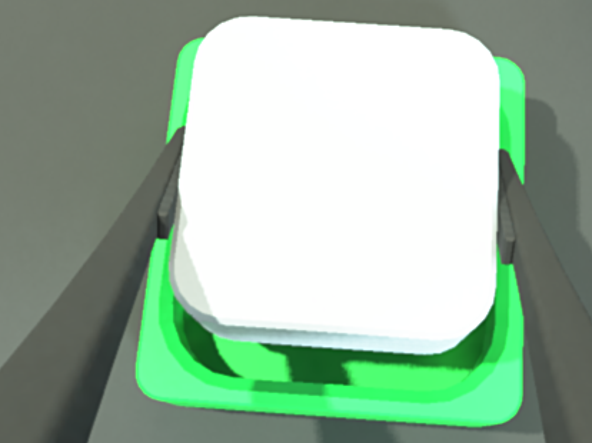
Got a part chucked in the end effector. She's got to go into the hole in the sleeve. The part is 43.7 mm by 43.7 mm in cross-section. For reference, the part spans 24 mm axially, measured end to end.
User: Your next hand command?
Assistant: It's lined up and straight, so push it straight in.
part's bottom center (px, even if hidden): [339, 205]
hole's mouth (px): [340, 217]
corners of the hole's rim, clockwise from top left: [201, 59], [501, 79], [495, 395], [161, 371]
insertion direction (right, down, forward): [-0.01, 0.37, 0.93]
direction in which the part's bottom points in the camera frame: [-0.01, 0.37, 0.93]
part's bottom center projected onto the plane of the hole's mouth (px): [339, 207]
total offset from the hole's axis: 2 mm
